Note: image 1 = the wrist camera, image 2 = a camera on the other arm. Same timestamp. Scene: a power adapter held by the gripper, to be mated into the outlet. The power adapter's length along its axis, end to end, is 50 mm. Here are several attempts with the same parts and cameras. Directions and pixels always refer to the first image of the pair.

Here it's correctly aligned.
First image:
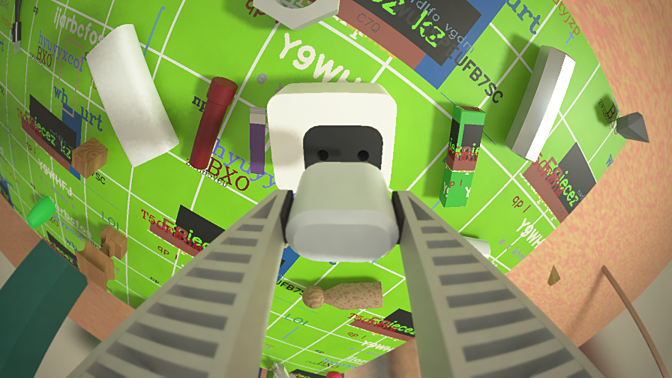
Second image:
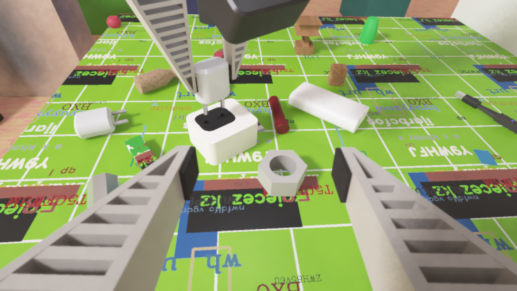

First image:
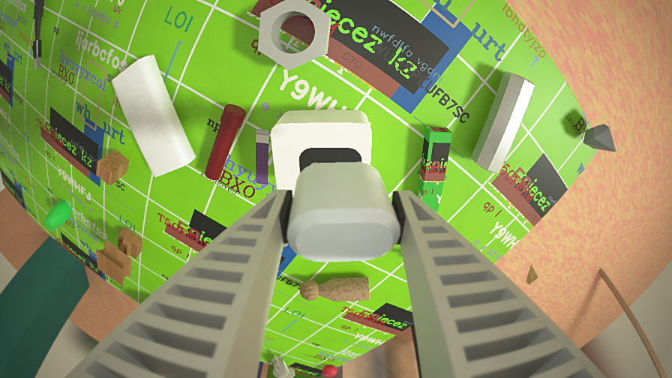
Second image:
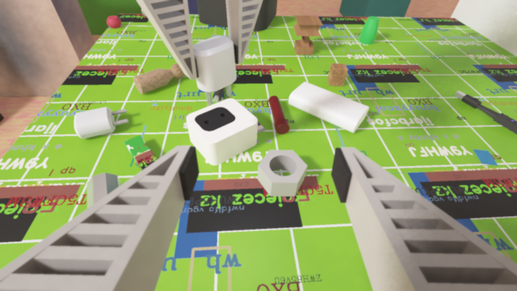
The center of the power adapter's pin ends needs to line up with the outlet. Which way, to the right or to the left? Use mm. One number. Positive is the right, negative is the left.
-3.2

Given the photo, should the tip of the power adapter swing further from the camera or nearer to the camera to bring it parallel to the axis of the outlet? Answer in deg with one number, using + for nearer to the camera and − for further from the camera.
0.0

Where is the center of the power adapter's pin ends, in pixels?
(337, 165)

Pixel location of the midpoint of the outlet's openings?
(330, 170)

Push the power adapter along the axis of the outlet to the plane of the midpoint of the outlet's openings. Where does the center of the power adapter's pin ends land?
(338, 137)

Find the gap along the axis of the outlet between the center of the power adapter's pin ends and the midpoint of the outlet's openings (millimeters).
37.1

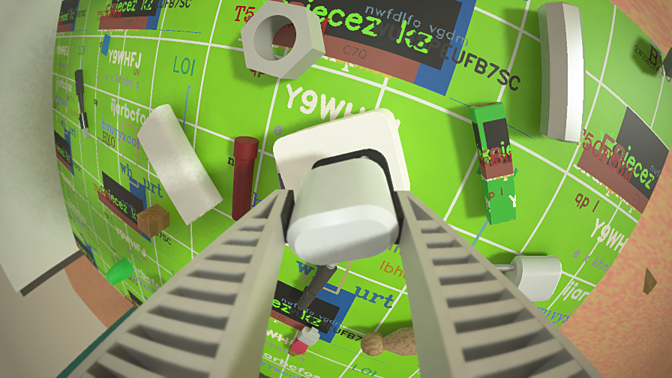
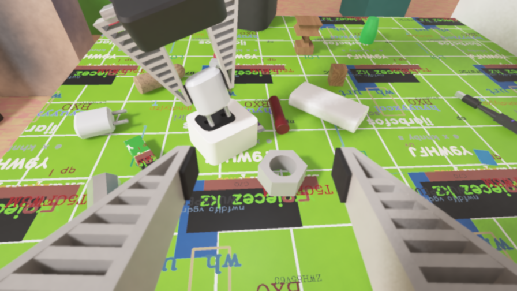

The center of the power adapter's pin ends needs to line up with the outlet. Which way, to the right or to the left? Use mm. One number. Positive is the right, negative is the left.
3.2

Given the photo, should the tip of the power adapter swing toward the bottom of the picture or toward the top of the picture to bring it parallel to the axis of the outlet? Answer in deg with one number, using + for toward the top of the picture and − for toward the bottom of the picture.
-10.3

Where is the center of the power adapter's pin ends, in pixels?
(342, 165)

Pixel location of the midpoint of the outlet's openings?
(351, 184)

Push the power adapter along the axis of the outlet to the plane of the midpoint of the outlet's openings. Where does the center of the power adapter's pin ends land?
(345, 162)

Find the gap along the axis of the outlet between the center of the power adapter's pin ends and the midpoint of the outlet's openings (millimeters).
4.1

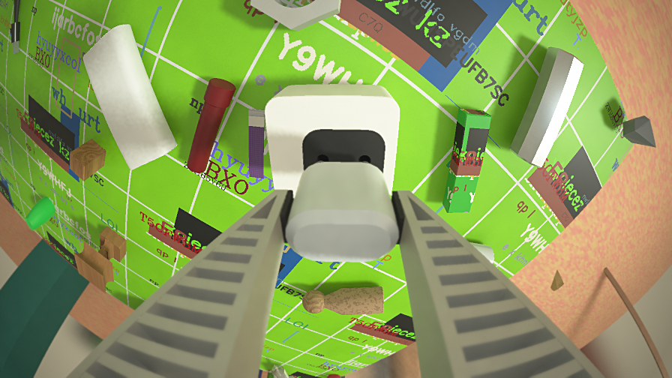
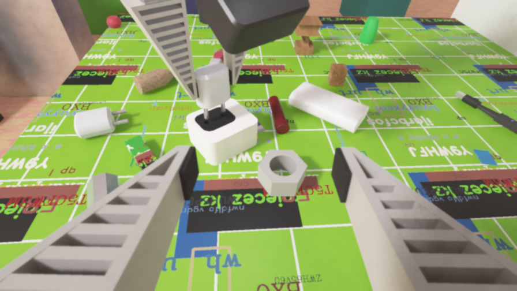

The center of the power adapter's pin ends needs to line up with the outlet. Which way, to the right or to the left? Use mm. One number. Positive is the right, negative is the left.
0.3

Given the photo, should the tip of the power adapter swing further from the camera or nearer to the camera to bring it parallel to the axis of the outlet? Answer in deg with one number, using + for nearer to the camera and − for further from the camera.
0.0

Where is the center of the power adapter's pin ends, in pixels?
(342, 165)

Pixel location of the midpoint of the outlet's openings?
(343, 160)

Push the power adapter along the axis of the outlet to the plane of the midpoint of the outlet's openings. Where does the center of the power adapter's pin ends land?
(342, 160)

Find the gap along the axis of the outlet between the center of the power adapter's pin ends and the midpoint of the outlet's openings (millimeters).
5.0

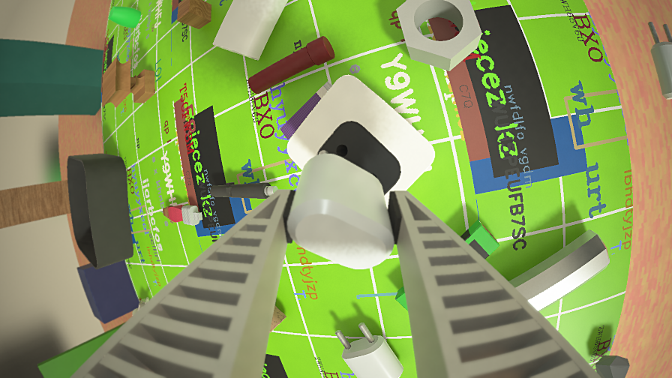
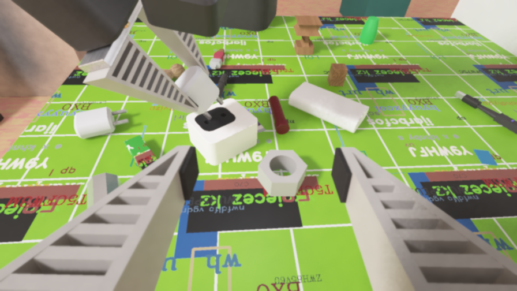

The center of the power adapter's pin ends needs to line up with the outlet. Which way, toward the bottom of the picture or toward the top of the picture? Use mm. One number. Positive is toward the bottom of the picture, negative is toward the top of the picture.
0.8

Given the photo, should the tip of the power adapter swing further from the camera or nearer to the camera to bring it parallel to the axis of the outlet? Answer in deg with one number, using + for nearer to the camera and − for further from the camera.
16.0

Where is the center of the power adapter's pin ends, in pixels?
(342, 165)

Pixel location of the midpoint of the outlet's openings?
(356, 164)

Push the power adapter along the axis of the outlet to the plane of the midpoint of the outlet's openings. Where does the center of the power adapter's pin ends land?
(347, 164)

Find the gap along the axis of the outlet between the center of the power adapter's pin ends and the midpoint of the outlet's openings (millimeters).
6.2
